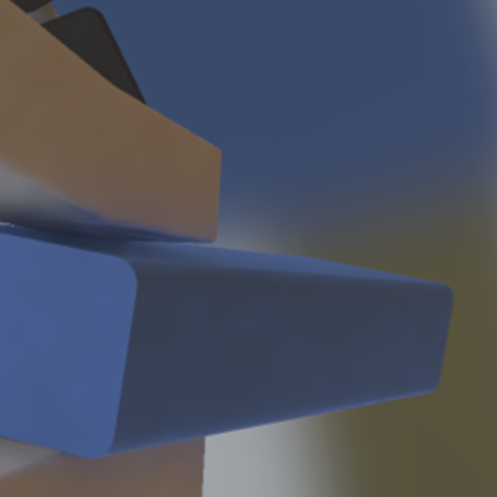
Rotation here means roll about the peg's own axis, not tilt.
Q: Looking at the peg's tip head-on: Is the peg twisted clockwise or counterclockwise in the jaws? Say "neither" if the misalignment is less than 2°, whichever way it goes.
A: counterclockwise
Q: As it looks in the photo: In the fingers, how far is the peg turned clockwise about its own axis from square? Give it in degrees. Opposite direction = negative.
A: 8
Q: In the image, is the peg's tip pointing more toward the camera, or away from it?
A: away
